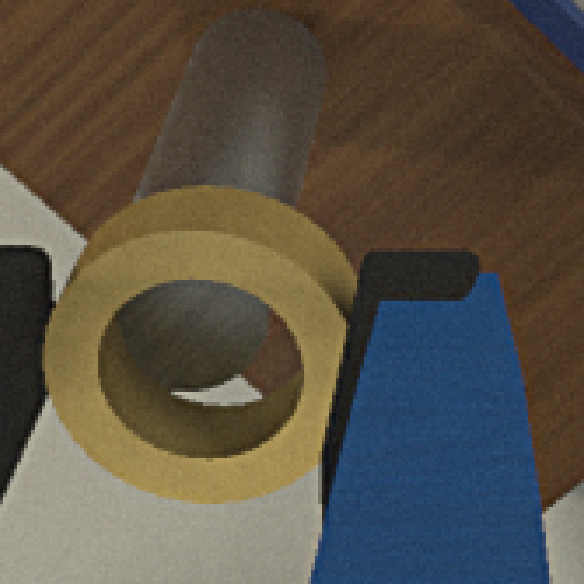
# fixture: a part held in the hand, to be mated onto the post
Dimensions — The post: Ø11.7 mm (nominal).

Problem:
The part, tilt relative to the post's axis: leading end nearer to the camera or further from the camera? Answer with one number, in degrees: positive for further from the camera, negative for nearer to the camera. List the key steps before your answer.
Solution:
If it were straight, the part would be seen about 30° from end-on
It's seen about 31° from end-on
Its back end leans 31 - 30 = 1° further from the camera, so its leading end points nearer to the camera
Final answer: -1
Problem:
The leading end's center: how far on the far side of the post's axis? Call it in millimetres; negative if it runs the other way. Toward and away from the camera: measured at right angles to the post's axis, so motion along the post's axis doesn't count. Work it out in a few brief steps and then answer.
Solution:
Leading end at (217, 319), post at (181, 316)
Gap along the axis ≈ 1.9 mm
Pushed straight on, it lands at (221, 305)
Its miss has a component of 21.2 px nearer to the camera
Scale that way ≈ 13.06 px/mm
Offset = 21.2 / 13.06 = 1.6 mm
Final answer: -1.6
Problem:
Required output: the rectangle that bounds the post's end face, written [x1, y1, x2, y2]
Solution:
[94, 239, 267, 391]
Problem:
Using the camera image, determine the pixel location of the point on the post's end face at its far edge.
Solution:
(159, 388)
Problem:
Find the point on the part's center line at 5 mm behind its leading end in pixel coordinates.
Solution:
(204, 358)
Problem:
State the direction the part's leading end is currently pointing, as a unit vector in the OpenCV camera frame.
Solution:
[0.01, -0.36, 0.93]
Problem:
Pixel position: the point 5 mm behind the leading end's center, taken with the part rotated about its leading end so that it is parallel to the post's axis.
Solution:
(206, 356)
